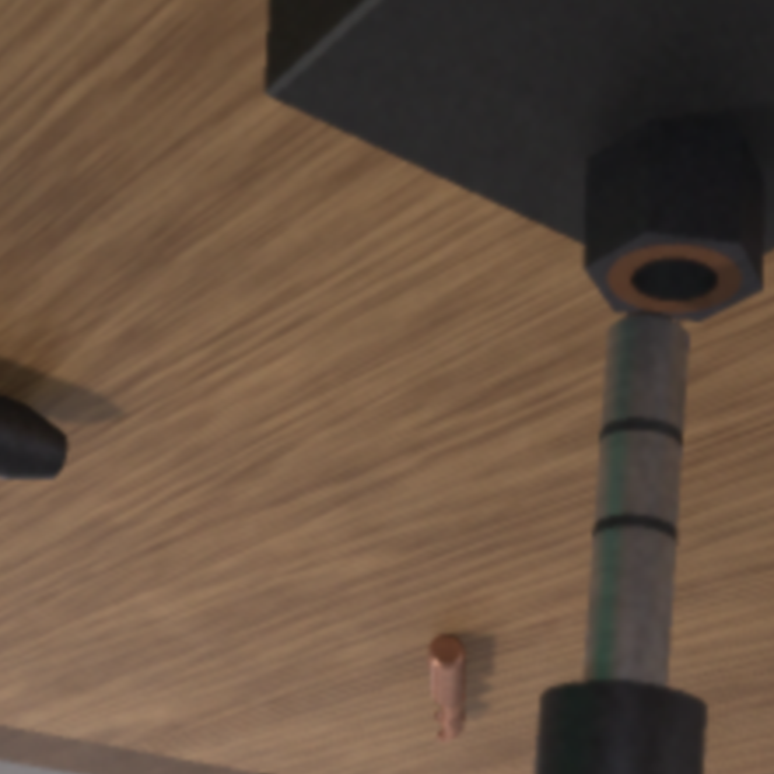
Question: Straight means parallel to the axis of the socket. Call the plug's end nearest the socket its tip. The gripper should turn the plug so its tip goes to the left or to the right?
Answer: So the tip goes to the left.

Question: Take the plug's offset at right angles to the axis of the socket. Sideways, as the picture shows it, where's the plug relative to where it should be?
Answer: Too far left

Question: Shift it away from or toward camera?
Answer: Toward

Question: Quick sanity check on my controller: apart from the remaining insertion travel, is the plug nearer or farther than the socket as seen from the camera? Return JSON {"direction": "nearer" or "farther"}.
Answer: {"direction": "farther"}

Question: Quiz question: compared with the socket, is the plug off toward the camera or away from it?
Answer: Away from it
